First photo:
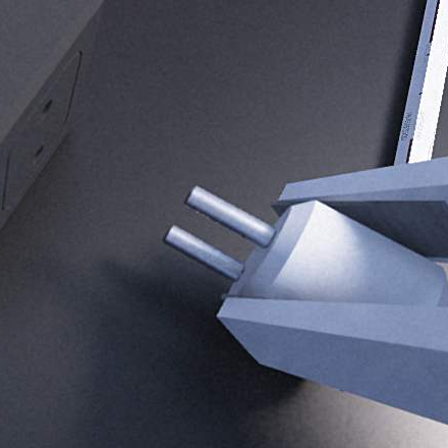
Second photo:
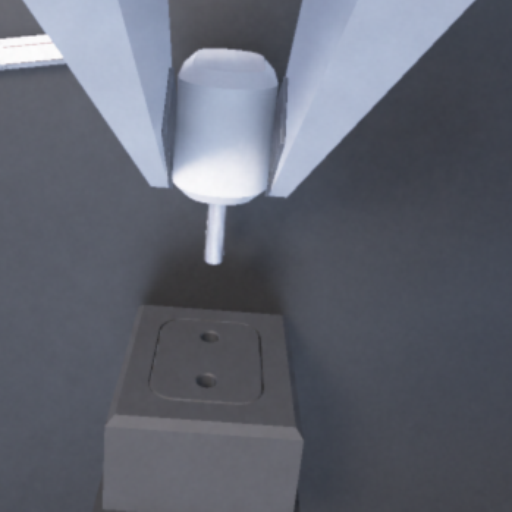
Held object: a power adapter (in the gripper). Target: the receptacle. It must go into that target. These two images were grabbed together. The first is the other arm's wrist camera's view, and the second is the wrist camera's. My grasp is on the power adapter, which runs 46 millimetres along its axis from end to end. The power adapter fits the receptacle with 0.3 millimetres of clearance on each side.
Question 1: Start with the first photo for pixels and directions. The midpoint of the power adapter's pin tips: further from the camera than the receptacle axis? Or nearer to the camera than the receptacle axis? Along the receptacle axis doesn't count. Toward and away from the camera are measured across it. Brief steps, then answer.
The first photo: tip at (176, 214), receptacle at (40, 135)
The second photo: tip at (214, 243), receptacle at (208, 357)
Let g be the gap along the axis, d the offset away from the first photo's camera, and s the offset downward in the first photo
s ≈ 0.5 mm
In the first photo it looks 31.5 mm out along the axis: 0.98 g + 0.18 d = 31.5
In the second photo it looks -0.7 mm across the axis (right is positive): -0.47 d + 0.88 s = -0.7
Solving: g = 31.7 mm, d = 2.4 mm
Answer: Further
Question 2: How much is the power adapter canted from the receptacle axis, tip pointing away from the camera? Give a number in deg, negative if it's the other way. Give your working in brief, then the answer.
If it were straight, the power adapter would be seen about 90° from end-on
It's seen about 90° from end-on
Its tail end leans 90 - 90 = 0°
Answer: 0
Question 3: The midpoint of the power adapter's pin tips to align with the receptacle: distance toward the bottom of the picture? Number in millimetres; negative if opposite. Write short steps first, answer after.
Tip at (176, 214), receptacle at (40, 135)
Gap along the axis ≈ 31.5 mm
Pushed straight in, it lands at (41, 138)
Its miss has a component of 2.3 px toward the bottom of the picture
Scale that way ≈ 4.79 px/mm
Offset = 2.3 / 4.79 = 0.5 mm
Answer: -0.5
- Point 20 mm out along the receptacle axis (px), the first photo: (126, 183)
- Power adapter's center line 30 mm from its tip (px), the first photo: (319, 293)
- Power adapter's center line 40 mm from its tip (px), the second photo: (227, 86)
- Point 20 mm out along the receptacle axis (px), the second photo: (214, 289)
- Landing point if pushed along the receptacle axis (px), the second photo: (206, 351)
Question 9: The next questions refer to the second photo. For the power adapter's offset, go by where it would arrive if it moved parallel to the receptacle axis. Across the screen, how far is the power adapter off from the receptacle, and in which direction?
0.7 mm to the left
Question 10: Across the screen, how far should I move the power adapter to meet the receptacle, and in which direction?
0.7 mm to the right
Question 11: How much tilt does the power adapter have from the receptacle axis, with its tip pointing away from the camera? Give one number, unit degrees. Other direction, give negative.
0
